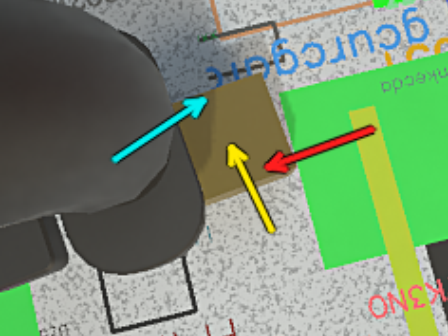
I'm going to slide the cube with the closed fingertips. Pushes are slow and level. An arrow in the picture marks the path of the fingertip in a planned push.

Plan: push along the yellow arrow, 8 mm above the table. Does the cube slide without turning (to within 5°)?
Yes
